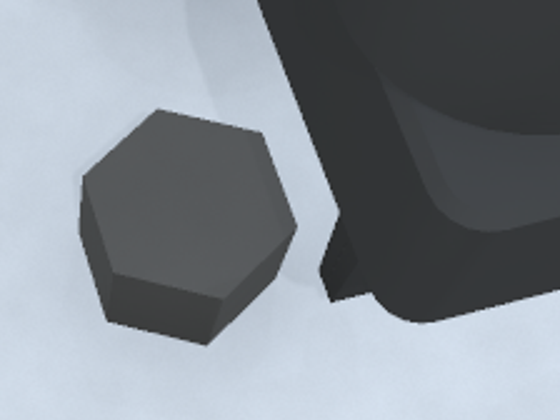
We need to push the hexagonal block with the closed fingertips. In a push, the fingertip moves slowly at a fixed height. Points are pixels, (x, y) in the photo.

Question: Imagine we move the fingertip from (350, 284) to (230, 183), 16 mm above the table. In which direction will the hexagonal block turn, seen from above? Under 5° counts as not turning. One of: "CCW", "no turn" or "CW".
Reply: CCW
